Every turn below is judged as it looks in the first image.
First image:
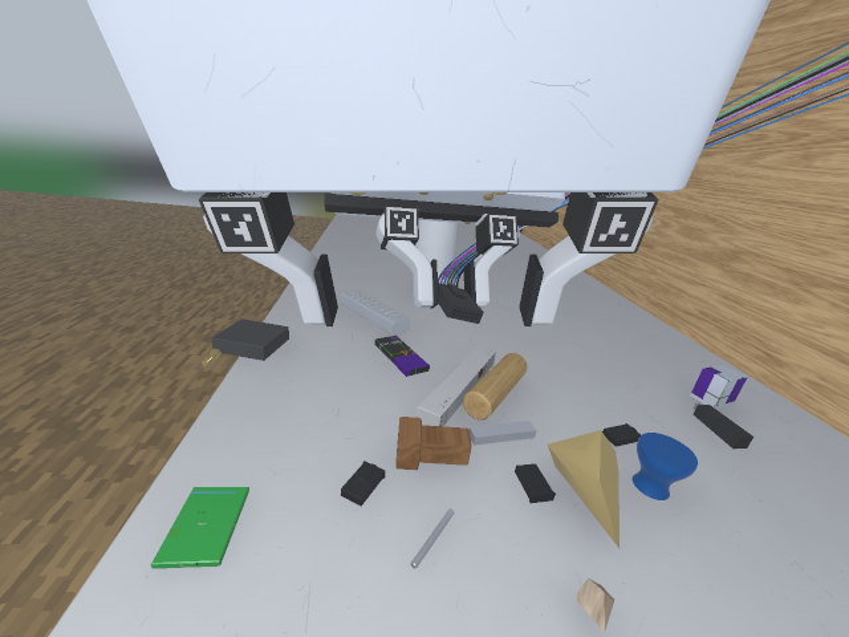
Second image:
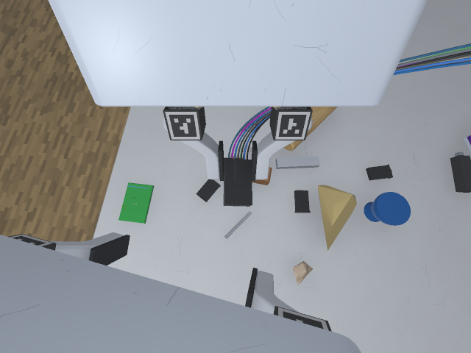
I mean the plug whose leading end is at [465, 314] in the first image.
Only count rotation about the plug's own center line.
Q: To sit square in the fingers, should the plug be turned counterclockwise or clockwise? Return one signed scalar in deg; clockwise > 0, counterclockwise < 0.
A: -12
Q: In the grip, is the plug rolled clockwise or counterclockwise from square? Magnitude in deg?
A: clockwise, 12°
